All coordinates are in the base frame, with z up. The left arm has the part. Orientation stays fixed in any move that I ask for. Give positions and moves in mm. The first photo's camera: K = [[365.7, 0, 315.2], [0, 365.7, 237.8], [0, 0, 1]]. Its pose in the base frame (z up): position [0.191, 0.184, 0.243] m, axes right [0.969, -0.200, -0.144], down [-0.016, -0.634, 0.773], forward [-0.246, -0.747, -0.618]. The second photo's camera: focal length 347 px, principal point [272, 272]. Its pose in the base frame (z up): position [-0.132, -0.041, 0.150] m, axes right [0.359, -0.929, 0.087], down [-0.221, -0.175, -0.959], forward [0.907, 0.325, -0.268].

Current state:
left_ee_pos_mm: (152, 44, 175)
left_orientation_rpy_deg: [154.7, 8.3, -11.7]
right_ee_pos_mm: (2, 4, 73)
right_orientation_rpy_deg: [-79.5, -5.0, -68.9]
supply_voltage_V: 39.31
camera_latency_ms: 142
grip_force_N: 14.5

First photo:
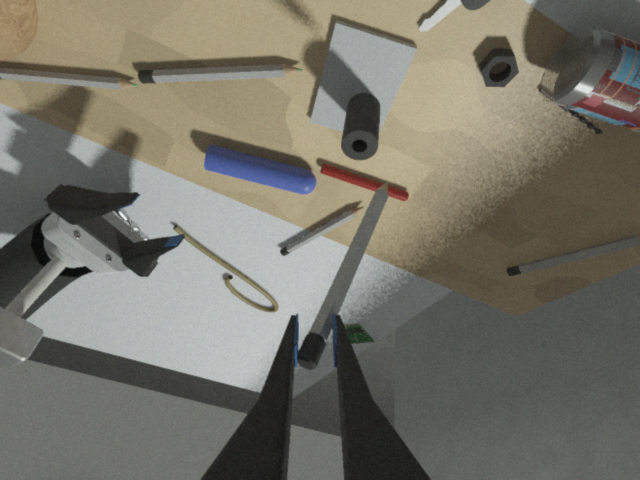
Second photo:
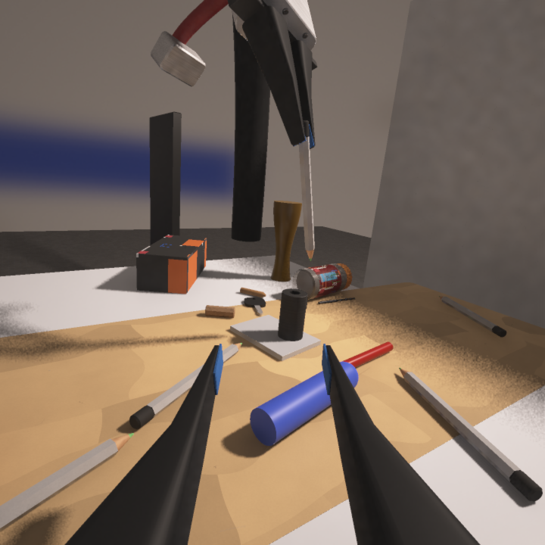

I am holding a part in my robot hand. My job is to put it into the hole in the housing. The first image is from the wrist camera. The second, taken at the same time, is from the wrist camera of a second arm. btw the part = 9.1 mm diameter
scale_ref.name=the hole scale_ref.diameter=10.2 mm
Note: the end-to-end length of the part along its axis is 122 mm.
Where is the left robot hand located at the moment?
(152, 44, 175)
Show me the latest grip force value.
14.5 N
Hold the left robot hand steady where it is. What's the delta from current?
(0, 0, 0)
